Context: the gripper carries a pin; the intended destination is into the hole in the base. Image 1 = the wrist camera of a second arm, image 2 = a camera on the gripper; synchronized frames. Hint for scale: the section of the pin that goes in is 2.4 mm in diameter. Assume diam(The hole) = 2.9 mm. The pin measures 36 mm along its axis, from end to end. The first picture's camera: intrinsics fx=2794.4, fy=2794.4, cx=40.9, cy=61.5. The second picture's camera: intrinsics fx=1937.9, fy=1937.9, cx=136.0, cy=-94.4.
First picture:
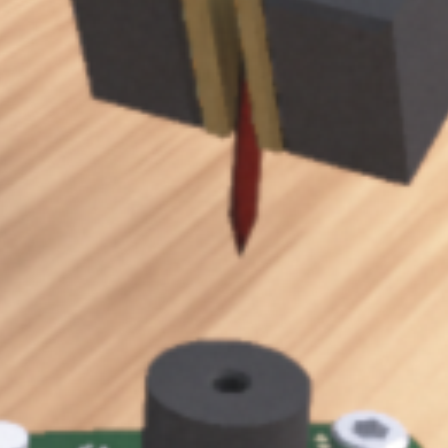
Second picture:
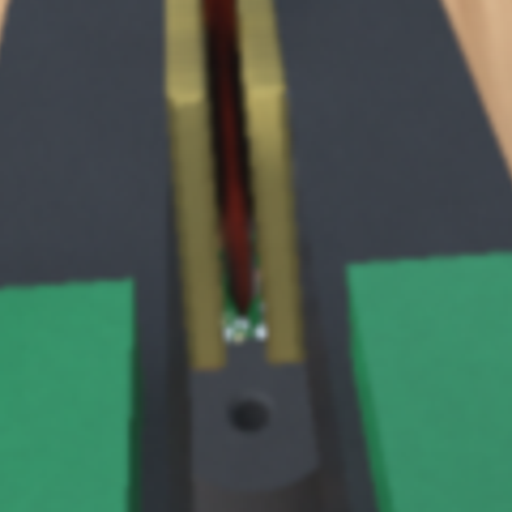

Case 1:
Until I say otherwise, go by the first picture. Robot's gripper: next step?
It's lined up and straight, so slide it straight in.
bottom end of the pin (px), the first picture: [239, 256]
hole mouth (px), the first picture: [229, 381]
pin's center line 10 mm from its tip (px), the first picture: [248, 144]
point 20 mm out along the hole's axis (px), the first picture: [246, 163]
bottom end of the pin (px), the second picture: [243, 319]
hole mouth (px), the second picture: [251, 412]
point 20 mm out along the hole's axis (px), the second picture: [238, 245]
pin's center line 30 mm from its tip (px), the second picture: [221, 25]
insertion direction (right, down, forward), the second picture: [0.08, 0.75, 0.66]
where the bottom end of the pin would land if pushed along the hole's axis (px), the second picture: [250, 412]
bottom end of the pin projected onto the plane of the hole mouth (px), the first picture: [229, 380]
